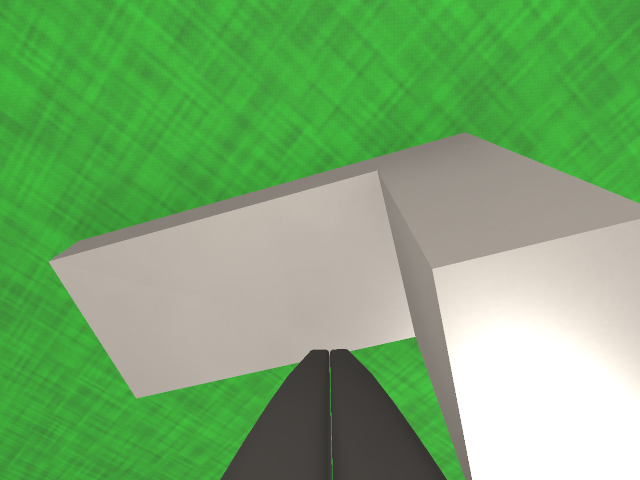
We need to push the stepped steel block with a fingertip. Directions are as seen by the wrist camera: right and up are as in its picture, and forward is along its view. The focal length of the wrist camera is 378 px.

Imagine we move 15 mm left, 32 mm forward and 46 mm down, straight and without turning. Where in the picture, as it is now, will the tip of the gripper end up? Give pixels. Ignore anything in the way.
[287, 466]

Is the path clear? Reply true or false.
true

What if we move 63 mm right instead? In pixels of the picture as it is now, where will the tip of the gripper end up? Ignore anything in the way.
[554, 370]

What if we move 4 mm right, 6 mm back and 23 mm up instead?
[347, 292]
